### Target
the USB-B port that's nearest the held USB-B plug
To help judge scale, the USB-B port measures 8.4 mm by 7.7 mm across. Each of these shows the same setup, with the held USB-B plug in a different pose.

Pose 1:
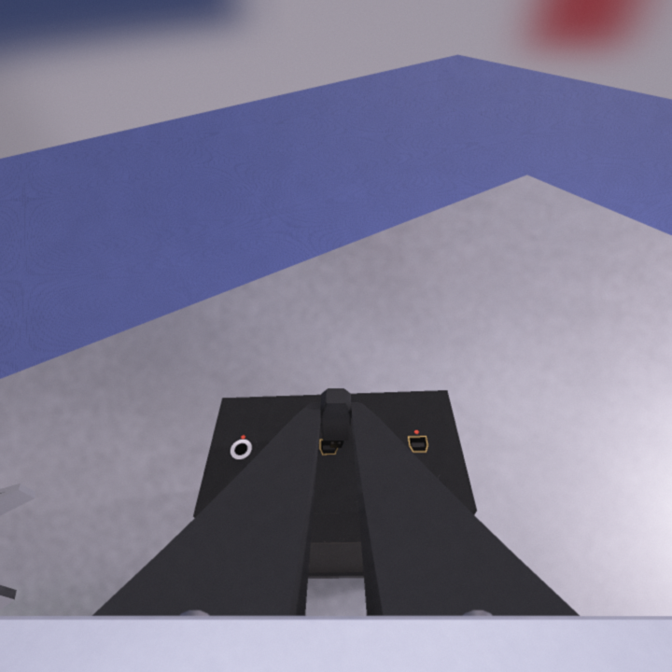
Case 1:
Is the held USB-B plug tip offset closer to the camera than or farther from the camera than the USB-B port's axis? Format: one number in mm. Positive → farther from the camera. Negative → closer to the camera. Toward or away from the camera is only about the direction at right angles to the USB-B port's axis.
1.3
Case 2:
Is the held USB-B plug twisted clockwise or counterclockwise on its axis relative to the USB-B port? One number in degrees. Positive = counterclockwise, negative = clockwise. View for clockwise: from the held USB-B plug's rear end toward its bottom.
0
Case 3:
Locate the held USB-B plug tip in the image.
[335, 441]
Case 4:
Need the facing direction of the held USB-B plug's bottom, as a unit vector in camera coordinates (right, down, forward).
[0.00, 0.69, 0.72]

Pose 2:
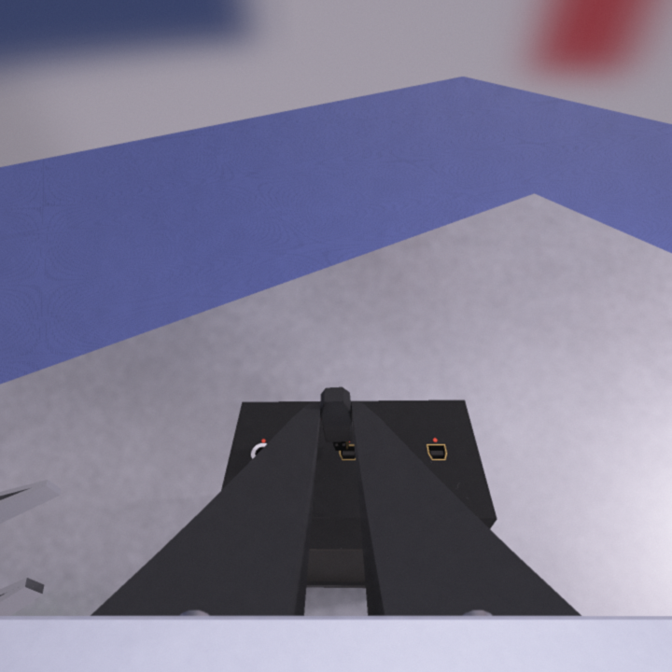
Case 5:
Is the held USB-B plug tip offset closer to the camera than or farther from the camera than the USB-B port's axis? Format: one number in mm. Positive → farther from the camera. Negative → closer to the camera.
1.1
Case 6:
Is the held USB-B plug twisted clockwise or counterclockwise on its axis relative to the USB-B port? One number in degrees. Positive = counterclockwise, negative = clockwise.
1
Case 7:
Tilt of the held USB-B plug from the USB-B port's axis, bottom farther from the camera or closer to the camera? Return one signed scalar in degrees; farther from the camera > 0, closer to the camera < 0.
-2
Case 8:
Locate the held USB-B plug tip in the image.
[341, 444]
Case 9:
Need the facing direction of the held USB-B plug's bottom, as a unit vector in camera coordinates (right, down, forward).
[0.09, 0.73, 0.68]

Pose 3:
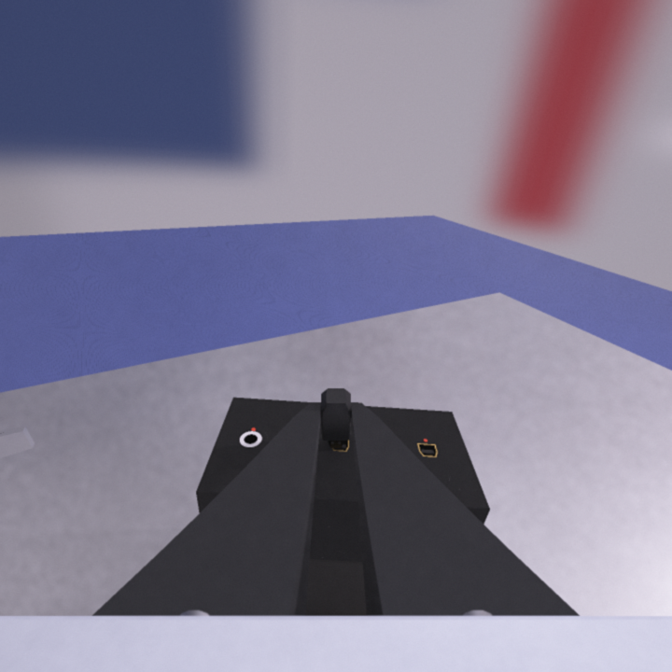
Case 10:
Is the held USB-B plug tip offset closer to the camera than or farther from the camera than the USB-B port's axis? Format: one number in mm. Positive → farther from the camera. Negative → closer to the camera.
0.5
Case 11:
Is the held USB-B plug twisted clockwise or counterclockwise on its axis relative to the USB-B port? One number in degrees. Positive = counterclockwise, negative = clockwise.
1
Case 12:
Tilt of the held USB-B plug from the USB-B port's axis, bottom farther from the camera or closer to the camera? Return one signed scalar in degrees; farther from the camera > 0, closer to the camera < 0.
17
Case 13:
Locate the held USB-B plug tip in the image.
[335, 441]
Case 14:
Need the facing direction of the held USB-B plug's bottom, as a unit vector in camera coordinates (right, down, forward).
[0.00, 0.69, 0.72]

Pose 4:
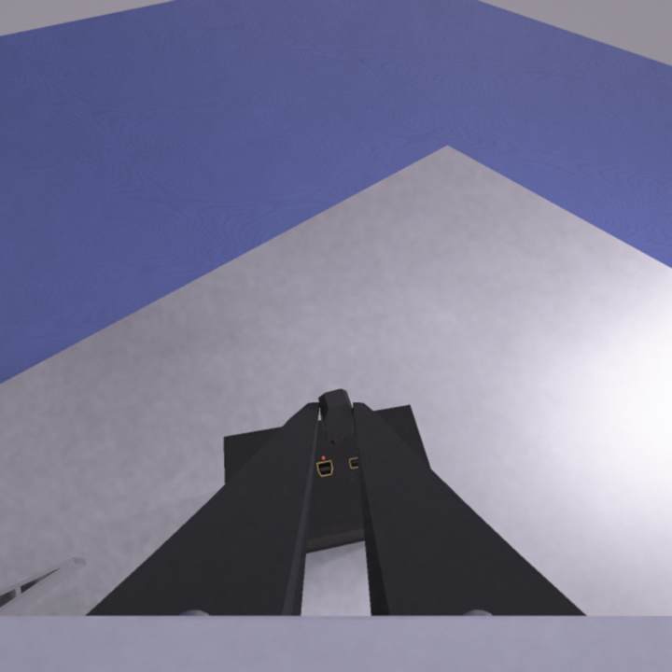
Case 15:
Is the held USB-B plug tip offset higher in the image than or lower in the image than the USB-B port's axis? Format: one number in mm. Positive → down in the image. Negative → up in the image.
-1.4
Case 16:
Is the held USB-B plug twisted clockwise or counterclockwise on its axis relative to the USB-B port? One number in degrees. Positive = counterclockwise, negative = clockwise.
5
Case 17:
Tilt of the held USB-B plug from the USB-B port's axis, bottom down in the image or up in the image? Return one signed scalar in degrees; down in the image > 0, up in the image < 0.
5
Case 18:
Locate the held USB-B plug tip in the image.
[337, 437]
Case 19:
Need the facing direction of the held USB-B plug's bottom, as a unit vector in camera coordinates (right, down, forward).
[0.02, 0.63, 0.78]

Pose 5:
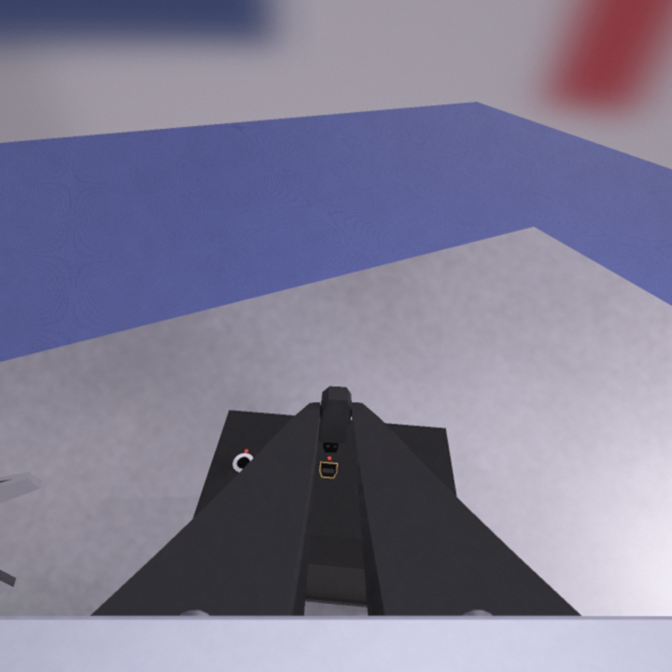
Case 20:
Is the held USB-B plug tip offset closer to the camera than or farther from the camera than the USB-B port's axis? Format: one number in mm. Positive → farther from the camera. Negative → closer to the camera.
3.6
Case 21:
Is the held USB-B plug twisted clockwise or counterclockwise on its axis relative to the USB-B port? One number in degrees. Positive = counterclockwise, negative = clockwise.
4
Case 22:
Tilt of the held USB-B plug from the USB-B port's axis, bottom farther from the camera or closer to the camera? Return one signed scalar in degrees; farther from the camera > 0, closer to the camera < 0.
-3
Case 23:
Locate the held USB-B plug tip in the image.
[330, 446]
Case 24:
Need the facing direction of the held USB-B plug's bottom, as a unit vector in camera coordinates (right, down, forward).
[-0.09, 0.76, 0.64]

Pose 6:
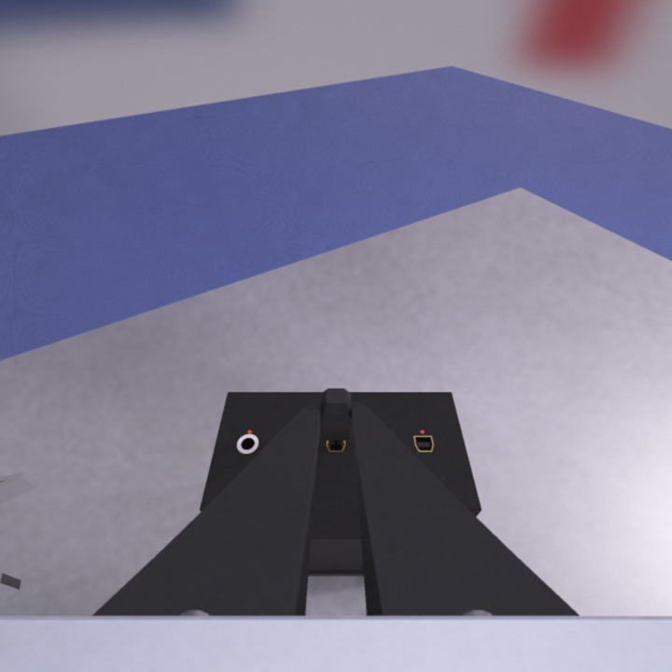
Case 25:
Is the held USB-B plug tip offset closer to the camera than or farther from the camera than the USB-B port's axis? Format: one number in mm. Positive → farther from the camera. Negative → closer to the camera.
0.0
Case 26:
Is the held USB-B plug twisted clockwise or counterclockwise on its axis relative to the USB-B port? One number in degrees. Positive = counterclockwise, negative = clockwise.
0
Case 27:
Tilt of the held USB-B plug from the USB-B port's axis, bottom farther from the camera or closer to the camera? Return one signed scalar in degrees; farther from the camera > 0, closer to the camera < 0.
0
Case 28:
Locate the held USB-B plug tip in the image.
[336, 441]
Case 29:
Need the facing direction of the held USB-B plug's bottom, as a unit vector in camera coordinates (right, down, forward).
[0.00, 0.69, 0.72]

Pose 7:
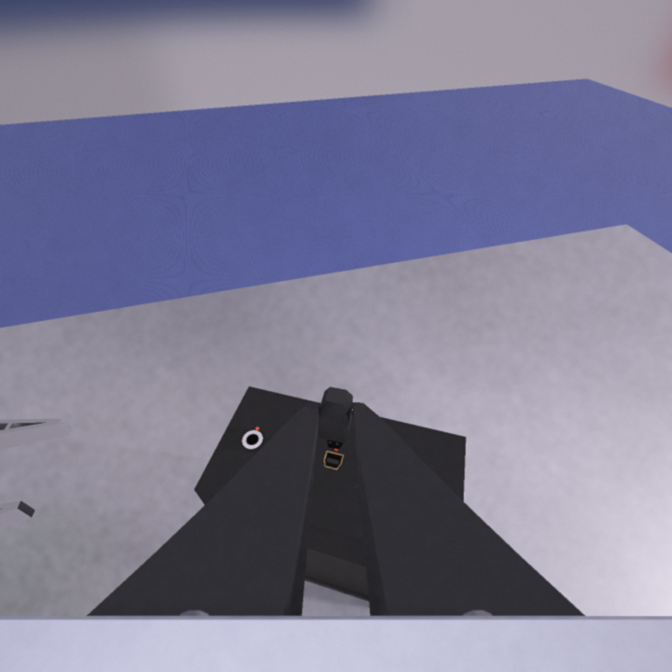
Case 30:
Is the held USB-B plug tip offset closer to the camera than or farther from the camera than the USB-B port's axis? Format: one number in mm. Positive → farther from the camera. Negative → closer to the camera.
4.7
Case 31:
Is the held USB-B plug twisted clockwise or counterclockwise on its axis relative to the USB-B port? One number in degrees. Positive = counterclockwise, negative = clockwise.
3
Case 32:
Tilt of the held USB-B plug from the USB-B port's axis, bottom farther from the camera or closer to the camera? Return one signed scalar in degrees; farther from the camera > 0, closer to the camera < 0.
-1
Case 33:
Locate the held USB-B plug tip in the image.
[335, 442]
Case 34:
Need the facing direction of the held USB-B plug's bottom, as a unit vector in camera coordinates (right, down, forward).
[-0.02, 0.70, 0.71]

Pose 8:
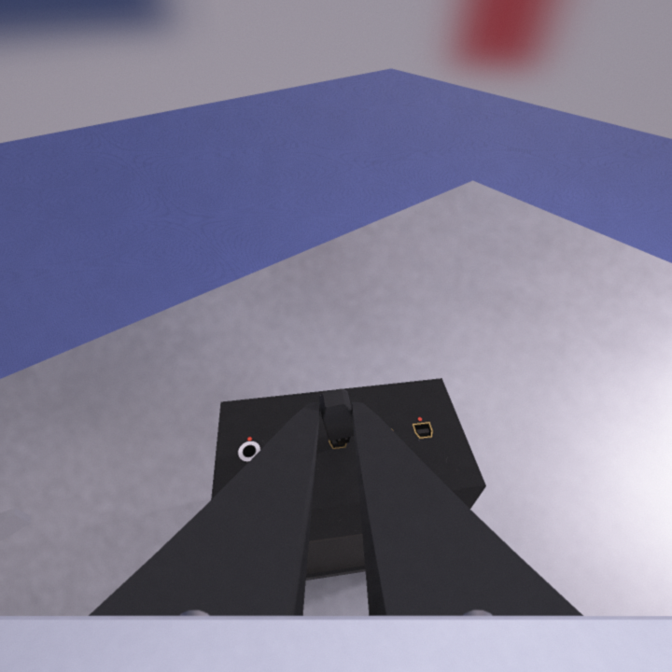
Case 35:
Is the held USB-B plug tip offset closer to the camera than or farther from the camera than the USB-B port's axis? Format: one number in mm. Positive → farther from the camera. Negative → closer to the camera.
0.8
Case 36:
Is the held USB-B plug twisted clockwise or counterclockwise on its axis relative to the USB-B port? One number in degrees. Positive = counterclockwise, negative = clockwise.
2
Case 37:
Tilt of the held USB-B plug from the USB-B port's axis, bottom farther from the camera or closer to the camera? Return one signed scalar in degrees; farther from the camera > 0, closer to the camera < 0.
5
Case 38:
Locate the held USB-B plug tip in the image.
[342, 437]
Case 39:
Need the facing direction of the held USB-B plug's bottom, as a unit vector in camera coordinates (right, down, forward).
[0.11, 0.63, 0.77]
